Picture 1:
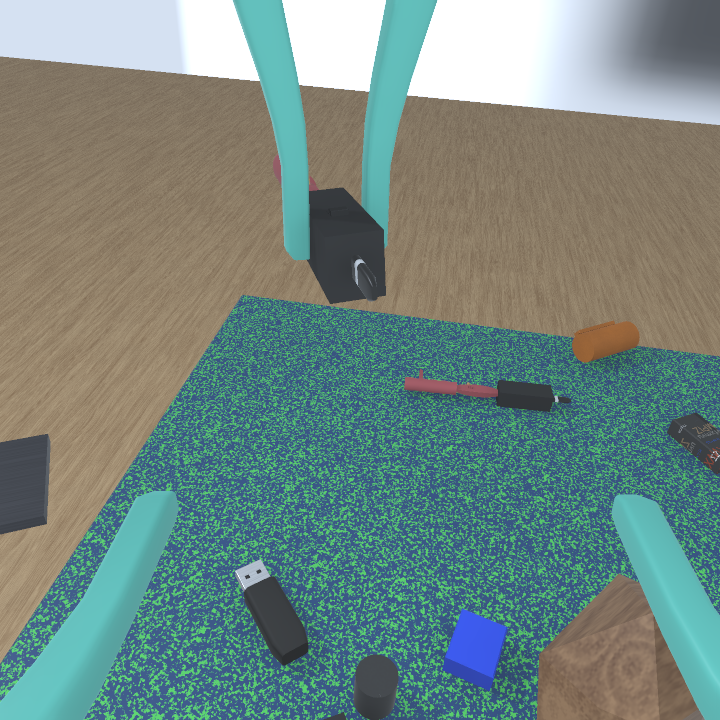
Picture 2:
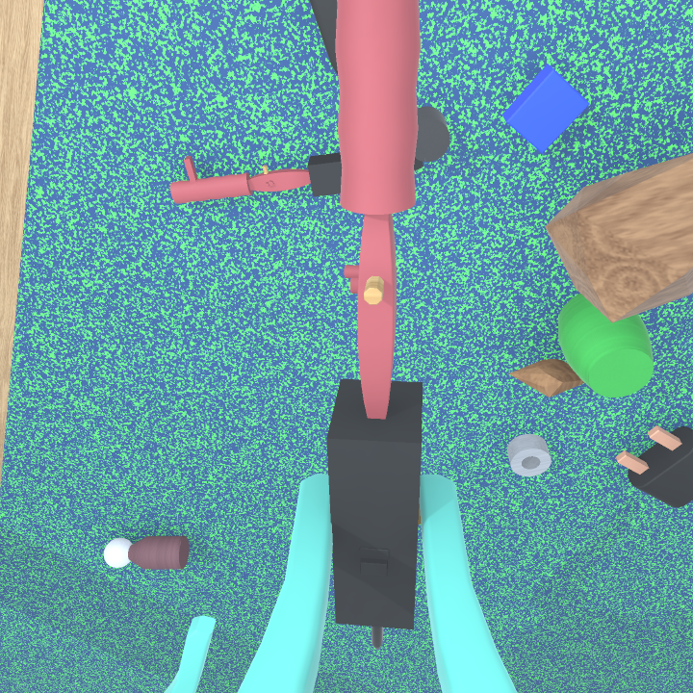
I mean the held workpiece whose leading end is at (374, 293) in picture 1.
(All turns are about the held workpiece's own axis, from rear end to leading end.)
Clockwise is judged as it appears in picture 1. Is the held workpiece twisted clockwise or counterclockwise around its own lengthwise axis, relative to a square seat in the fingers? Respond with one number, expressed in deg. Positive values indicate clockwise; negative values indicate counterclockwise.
-4

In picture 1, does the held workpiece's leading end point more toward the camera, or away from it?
toward

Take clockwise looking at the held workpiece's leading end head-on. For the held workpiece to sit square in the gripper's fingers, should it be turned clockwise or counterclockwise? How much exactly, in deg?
clockwise, 4°
